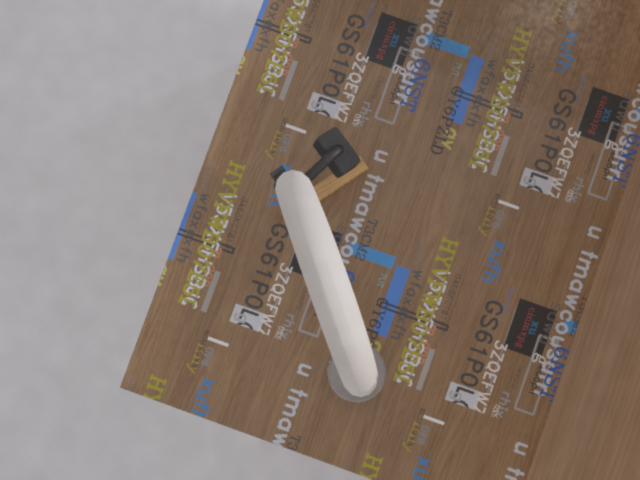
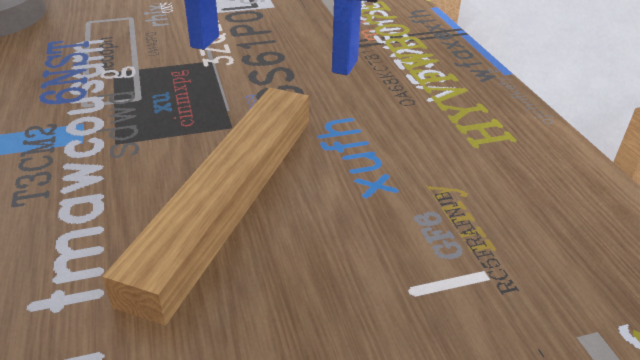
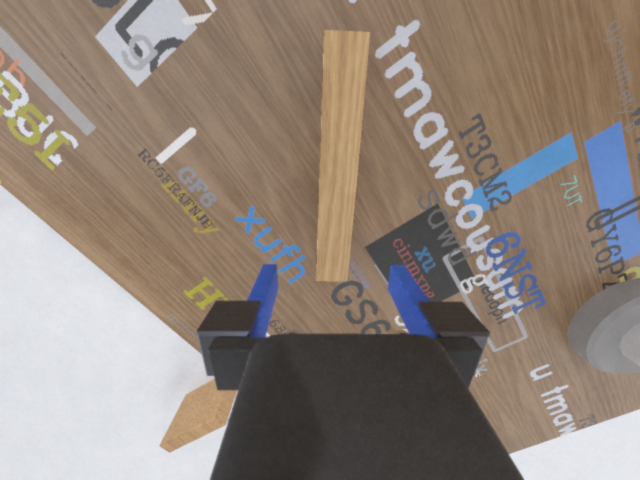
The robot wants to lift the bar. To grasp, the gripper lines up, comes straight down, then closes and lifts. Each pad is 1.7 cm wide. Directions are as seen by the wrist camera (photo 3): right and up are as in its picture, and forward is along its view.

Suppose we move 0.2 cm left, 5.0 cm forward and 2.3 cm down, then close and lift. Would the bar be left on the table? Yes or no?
Yes

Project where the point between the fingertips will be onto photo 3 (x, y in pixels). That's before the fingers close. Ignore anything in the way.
[327, 295]

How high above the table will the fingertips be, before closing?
1.3 cm
